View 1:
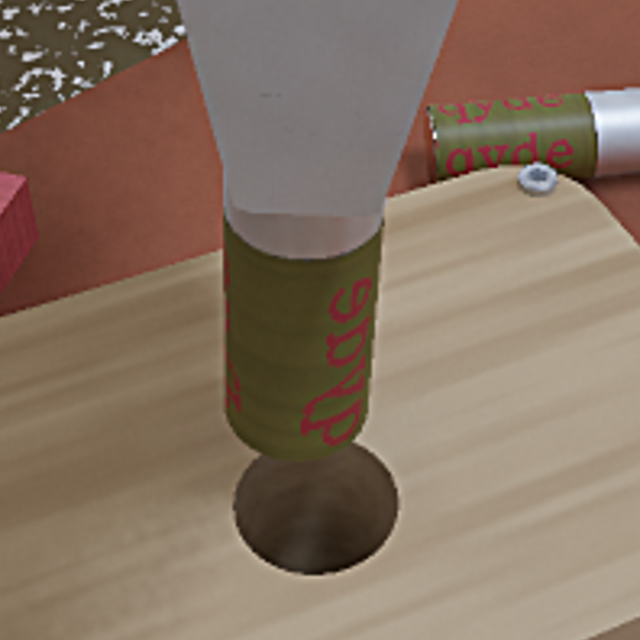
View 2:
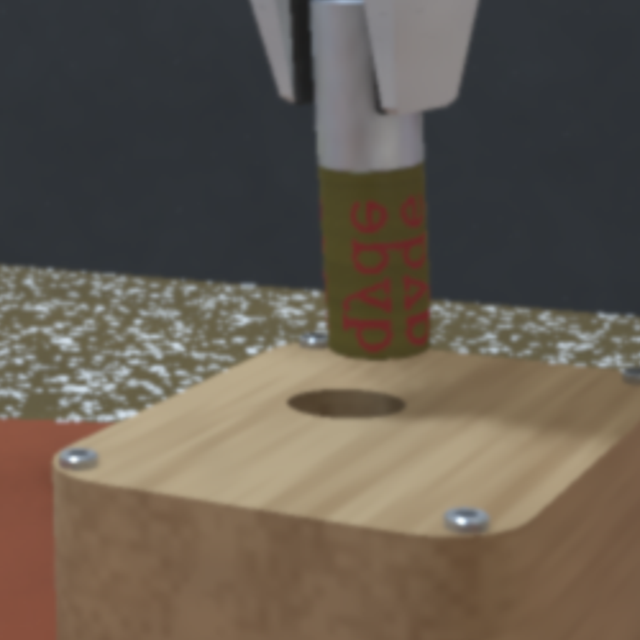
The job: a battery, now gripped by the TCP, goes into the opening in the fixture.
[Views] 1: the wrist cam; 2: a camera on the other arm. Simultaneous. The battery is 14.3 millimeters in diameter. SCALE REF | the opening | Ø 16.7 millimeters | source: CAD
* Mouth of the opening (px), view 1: (315, 501)
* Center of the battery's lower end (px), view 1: (296, 405)
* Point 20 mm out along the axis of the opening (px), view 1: (308, 367)
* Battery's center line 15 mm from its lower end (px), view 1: (300, 298)
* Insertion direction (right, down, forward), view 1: [0.03, 0.80, 0.60]
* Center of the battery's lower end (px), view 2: (379, 347)
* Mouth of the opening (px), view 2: (346, 403)
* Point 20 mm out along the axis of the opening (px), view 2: (344, 264)
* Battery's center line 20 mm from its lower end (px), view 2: (373, 208)
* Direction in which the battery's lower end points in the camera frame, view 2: [0.08, 0.99, 0.14]
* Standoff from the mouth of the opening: 8.7 mm
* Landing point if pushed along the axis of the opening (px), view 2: (380, 408)
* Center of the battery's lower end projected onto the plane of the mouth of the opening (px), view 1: (299, 461)

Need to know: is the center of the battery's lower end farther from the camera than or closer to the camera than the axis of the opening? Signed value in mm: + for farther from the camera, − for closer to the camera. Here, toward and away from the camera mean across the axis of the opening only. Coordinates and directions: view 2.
-2.3

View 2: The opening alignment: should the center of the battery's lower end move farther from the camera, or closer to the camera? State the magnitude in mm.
2.3 mm farther

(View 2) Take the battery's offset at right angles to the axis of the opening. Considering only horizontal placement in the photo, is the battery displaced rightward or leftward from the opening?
It's displaced rightward.

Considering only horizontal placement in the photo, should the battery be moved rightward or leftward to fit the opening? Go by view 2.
It should be moved leftward.

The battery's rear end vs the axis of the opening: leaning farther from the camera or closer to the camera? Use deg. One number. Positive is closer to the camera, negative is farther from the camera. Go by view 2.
3

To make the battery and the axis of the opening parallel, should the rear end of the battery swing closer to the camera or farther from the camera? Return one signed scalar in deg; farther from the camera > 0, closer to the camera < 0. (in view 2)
3

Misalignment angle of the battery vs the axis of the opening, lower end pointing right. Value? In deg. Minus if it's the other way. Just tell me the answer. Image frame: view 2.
2

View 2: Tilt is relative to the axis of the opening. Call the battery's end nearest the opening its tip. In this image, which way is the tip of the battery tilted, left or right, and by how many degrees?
Right, 2 degrees

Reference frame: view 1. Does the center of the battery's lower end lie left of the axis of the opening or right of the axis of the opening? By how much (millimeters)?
1.4 mm left

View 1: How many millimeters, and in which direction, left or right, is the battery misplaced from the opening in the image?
1.4 mm, left
